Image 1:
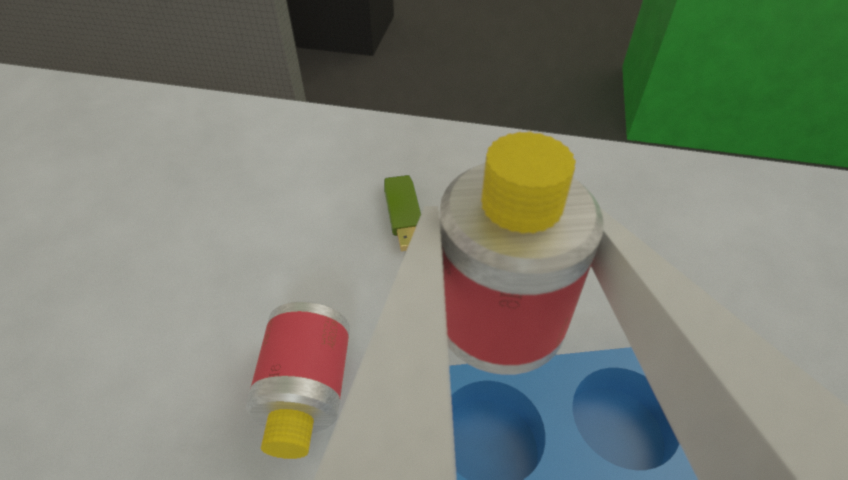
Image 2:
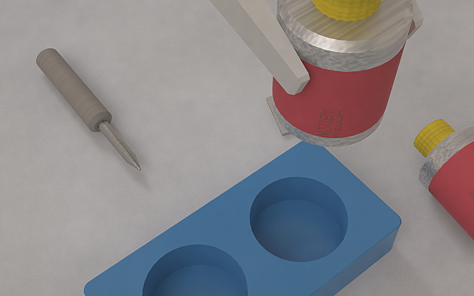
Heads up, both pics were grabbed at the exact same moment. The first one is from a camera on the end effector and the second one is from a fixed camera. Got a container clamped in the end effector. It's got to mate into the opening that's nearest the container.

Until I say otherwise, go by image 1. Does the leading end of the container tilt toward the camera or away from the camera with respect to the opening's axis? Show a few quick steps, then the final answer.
Leading end at (500,320)
50 mm back along its center line: (527,176)
If it were straight, that would be at (527,181)
The difference has a component of 5.5 px away from the camera
At about 3.43 px/mm, that's 5.5 / 3.43 = 1.6 mm
Its top leans asin(1.6 / 50) = 2° that way, so its leading end points toward the camera
Answer: toward
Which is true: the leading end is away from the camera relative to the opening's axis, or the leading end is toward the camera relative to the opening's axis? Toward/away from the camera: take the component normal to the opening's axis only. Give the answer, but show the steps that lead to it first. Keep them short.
Image 1: leading end at (500,320), opening at (491,430)
Image 2: leading end at (327,105), opening at (298,217)
Let g be the gap along the axis, d the offset away from image 1's camera, and s the offset to the right in image 1
s ≈ -4.6 mm
In image 1 it looks 27.4 mm out along the axis: 0.38 g + 0.93 d + 0.03 s = 27.4
In image 2 it looks 34.9 mm out along the axis: 0.51 g - 0.79 d - 0.35 s = 34.9
Solving: g = 68.1 mm, d = 1.8 mm
Answer: away
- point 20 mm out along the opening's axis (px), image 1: (497,407)
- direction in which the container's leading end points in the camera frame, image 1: [0.00, 0.68, 0.73]
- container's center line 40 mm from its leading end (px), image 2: (344,5)
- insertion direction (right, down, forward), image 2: [0.02, 0.60, 0.80]
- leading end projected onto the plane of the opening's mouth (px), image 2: (311,218)
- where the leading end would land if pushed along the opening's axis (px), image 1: (479,422)
